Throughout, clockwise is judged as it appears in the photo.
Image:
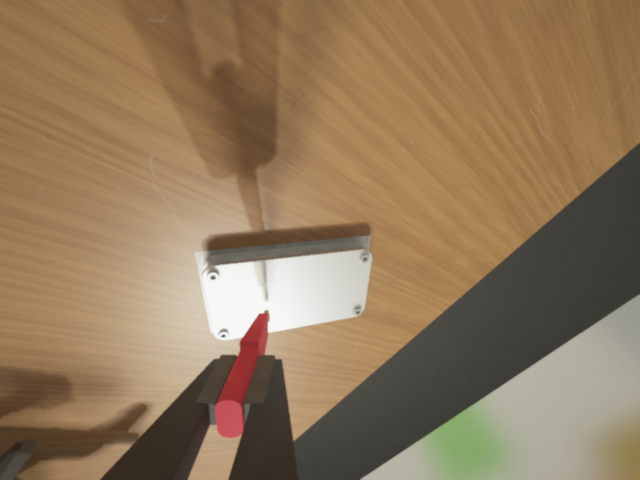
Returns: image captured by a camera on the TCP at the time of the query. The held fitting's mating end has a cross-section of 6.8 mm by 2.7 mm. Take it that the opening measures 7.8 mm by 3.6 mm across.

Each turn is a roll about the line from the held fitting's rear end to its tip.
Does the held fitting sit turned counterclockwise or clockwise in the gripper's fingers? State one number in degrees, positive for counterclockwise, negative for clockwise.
0
